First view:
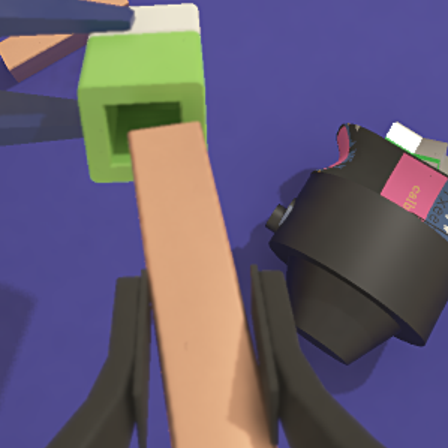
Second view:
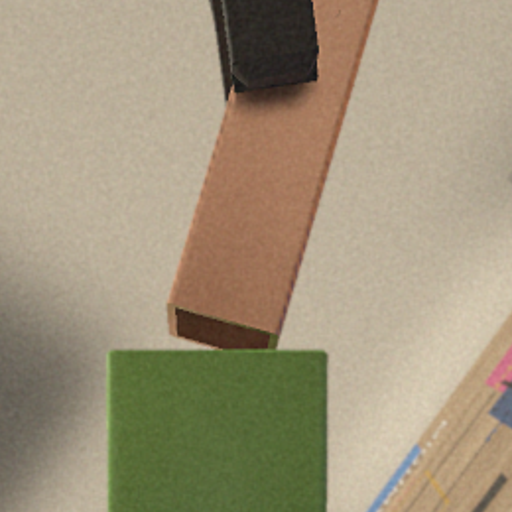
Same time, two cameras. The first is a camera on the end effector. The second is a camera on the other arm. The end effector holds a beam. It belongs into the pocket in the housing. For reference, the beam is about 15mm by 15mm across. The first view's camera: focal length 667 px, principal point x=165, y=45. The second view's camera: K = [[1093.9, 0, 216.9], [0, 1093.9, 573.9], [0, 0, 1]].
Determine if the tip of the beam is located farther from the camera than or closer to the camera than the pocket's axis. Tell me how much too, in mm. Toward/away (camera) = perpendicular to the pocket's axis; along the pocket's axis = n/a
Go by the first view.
farther, 0.2 mm

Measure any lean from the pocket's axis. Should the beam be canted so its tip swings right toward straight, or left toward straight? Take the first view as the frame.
Right

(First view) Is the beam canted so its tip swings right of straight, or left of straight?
Left

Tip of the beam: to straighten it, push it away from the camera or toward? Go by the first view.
Away

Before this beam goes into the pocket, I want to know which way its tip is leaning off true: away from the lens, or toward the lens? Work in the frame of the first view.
Toward the lens

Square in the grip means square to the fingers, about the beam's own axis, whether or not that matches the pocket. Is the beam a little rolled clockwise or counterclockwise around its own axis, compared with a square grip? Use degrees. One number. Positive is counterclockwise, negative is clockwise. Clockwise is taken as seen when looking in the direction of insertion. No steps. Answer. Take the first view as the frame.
-1.1

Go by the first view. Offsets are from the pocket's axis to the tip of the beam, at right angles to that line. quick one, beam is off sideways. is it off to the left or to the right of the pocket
to the right

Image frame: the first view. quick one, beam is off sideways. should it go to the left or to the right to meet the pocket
to the left
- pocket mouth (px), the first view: x=144, y=134
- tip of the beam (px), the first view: x=165, y=148
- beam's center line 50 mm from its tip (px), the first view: x=214, y=407
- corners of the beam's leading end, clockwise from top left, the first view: x=126, y=131, x=200, y=120, x=200, y=162, x=132, y=173
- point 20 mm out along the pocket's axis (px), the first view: x=141, y=200
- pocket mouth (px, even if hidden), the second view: x=217, y=362
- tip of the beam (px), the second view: x=221, y=335
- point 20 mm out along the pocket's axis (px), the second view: x=217, y=204
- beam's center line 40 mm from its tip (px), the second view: x=304, y=57
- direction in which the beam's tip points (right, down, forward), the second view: [-0.28, 0.96, -0.07]
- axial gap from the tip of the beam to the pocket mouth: 4.1 mm
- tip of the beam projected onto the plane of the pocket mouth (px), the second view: x=221, y=366
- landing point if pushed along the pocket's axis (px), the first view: x=165, y=135

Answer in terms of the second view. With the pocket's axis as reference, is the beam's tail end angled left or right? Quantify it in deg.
right, 16.3°

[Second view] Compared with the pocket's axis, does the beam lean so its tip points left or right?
left
